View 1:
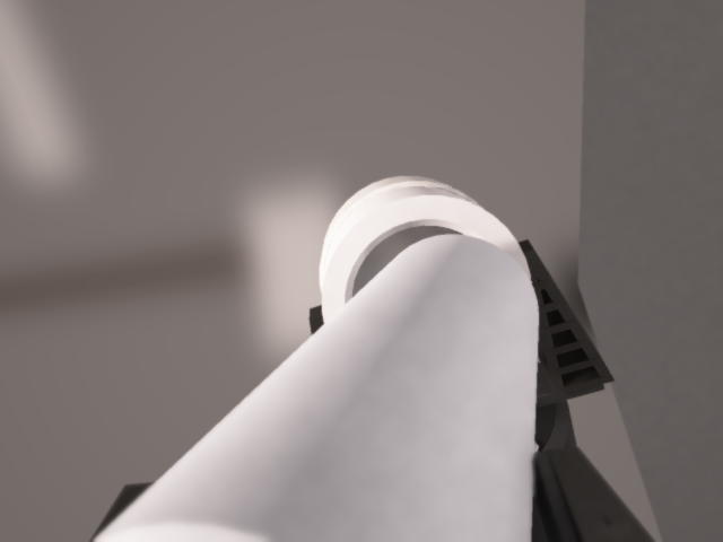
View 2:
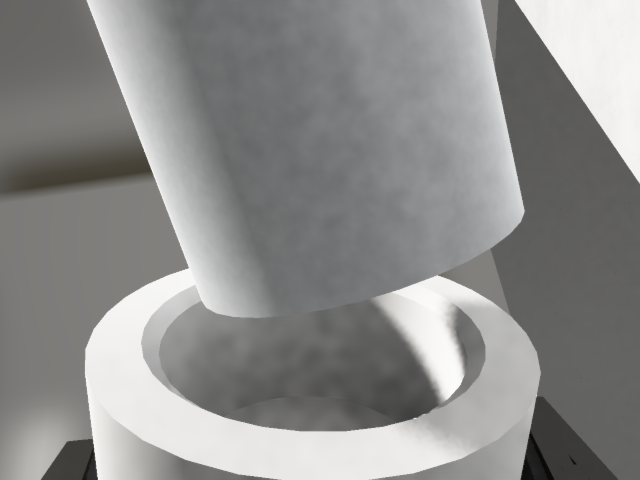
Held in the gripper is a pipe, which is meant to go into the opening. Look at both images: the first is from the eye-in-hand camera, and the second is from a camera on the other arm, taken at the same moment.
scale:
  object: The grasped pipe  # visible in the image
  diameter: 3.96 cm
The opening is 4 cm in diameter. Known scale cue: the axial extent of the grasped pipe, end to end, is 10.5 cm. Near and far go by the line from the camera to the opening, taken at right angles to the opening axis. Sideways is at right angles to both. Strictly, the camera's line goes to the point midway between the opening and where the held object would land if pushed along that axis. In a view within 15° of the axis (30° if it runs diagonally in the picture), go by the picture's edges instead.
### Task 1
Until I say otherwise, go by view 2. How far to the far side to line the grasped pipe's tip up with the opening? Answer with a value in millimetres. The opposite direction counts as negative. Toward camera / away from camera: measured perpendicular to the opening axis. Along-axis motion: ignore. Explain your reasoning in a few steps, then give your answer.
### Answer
View 2: tip at [355, 242], opening at [314, 322]
View 1: tip at [454, 313], opening at [427, 301]
Let g be the gap along the axis, d the offset away from view 2's camera, and s the offset to the right in view 2
s ≈ 4.8 mm
In view 2 it looks 10.1 mm out along the axis: 0.89 g + 0.45 d - 0.02 s = 10.1
In view 1 it looks 5.6 mm out along the axis: 0.32 g - 0.92 d + 0.22 s = 5.6
Solving: g = 11.9 mm, d = -0.8 mm
Answer: 0.8
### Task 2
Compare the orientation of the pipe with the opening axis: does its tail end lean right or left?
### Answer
left
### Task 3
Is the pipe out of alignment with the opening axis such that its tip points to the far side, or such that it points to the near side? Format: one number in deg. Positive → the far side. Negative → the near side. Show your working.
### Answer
If it were straight, the pipe would be seen about 72° from end-on
It's seen about 75° from end-on
Its tail end leans 75 - 72 = 3° to the far side, so its tip points to the near side
Answer: -3
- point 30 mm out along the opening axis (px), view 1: [447, 340]
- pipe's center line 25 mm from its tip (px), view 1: [435, 352]
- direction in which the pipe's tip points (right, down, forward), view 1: [0.30, -0.25, 0.92]
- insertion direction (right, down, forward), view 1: [-0.03, -0.23, 0.97]
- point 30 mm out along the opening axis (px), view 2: [323, 88]
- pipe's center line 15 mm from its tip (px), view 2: [320, 123]
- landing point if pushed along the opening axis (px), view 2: [350, 327]
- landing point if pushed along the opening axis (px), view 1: [445, 300]
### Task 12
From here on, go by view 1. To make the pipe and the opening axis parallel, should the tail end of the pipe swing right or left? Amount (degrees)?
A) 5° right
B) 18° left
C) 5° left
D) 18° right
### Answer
D
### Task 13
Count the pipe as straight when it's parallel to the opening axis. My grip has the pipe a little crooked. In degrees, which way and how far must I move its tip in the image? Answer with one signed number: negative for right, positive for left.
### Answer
18°
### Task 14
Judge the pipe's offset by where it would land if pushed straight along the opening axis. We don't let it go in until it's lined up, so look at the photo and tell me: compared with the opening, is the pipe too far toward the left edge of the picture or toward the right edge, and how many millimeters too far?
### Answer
Toward the right edge, 4.3 mm
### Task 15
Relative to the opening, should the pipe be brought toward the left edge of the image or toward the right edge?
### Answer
It should be brought toward the left edge.
